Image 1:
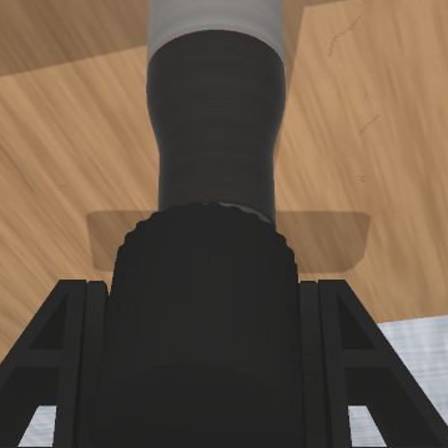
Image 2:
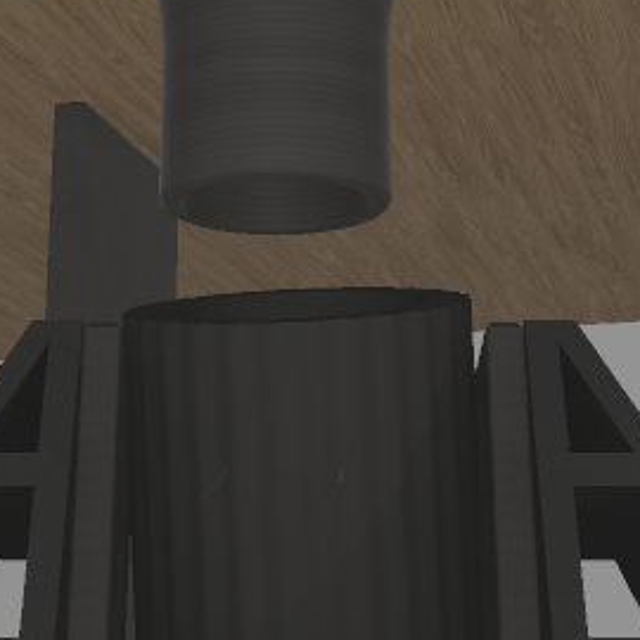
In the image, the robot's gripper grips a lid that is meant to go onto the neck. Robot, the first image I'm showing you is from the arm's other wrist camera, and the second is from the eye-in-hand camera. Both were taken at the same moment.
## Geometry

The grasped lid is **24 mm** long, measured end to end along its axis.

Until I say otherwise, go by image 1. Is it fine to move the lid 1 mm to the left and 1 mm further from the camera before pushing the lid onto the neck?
No. That move goes the wrong way. Tilt the lid's rear end 2 degrees to the right and 19 degrees further from the camera, pivoting on its leading end. Shift the lid 1 mm to the right and 1 mm further from the camera. Then slide it straight on.
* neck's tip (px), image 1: (216,233)
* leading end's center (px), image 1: (206,272)
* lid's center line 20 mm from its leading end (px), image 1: (197,404)
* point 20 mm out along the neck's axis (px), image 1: (217,386)
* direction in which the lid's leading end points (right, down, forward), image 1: [0.05, -0.57, 0.82]
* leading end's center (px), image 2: (296,304)
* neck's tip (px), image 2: (275,205)
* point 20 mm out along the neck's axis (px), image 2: (275,526)
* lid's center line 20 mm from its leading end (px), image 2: (311,624)
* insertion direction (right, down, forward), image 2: [0.00, -0.93, 0.38]
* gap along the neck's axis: 6 mm
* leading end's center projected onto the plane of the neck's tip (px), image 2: (296,210)
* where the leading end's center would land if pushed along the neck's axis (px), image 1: (206,228)
